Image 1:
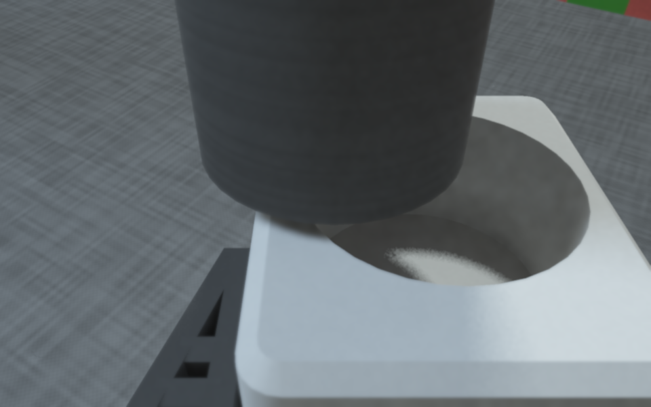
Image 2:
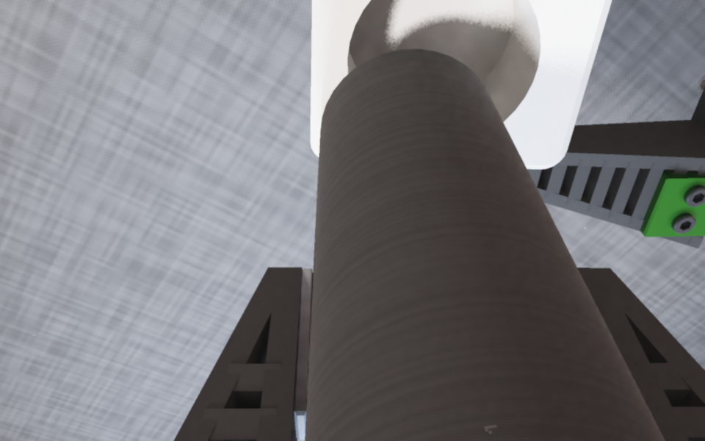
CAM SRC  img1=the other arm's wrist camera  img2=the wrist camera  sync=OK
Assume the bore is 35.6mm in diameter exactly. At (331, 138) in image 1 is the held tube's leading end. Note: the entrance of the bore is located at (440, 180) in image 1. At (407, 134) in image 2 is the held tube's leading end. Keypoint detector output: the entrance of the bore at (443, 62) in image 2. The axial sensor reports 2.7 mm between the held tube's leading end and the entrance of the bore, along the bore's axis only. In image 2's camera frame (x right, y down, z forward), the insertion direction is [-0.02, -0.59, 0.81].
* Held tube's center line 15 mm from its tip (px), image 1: (333, 26)
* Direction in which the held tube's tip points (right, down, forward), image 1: [0.00, 0.77, 0.64]
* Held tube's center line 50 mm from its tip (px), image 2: (445, 319)
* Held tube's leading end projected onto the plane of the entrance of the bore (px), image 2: (406, 128)
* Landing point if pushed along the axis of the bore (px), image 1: (331, 156)
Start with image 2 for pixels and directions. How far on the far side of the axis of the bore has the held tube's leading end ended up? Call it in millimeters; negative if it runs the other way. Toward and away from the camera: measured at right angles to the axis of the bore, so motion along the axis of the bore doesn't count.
10.6
